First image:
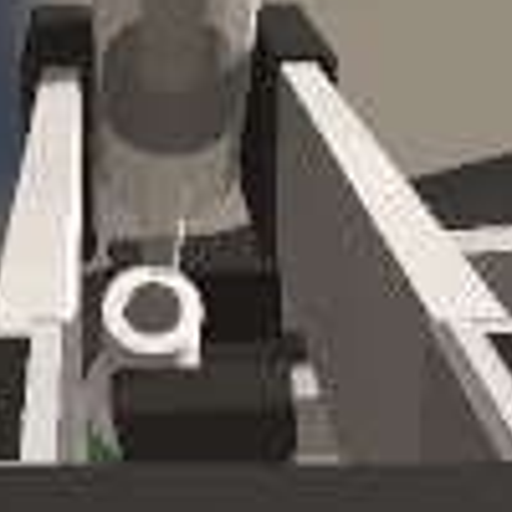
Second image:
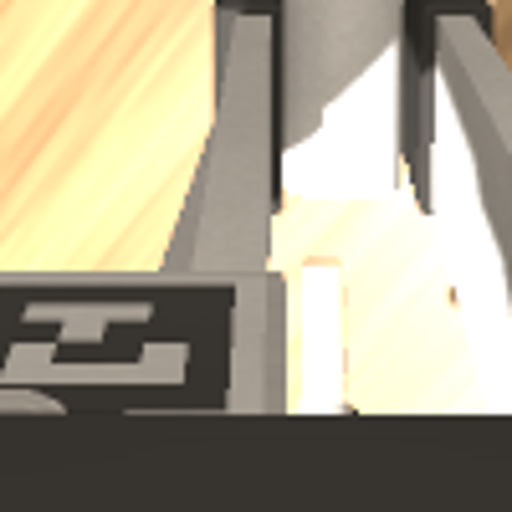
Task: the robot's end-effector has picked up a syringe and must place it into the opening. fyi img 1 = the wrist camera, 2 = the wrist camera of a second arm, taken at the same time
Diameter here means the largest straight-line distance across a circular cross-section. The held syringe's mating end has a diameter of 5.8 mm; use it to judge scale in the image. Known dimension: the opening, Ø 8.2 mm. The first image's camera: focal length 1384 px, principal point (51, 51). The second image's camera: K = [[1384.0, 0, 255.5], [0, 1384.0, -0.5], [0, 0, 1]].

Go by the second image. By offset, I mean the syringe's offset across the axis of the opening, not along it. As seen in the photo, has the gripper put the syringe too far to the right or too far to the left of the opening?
It has put it too far to the left.
